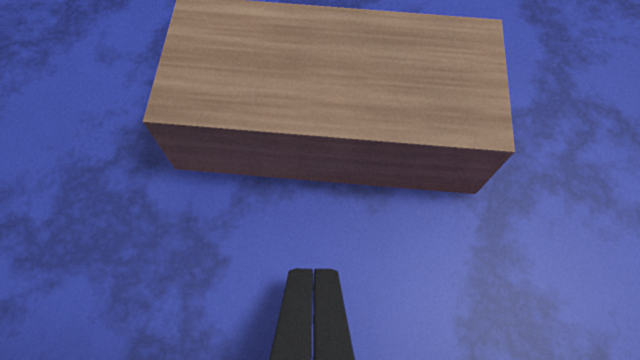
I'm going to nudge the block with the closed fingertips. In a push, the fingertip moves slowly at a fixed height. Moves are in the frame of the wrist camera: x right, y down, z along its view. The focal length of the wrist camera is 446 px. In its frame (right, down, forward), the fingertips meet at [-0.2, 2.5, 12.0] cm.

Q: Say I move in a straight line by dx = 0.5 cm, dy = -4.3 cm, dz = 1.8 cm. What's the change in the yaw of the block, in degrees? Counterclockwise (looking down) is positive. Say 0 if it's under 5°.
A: 0

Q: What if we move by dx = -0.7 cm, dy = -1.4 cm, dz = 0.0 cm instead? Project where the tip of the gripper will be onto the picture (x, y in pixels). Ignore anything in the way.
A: [286, 223]
